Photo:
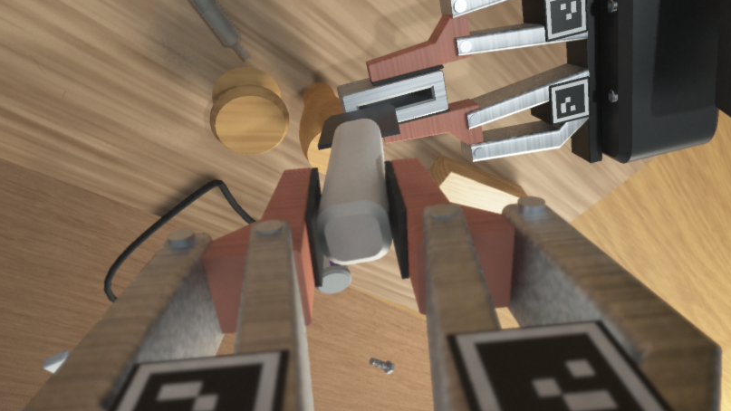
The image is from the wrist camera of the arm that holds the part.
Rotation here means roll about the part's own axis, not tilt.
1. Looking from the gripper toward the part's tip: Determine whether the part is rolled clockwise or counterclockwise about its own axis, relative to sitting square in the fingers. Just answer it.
counterclockwise
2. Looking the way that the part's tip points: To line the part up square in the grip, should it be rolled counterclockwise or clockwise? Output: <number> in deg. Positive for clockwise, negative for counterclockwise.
7
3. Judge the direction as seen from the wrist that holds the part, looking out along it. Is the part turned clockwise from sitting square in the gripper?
no
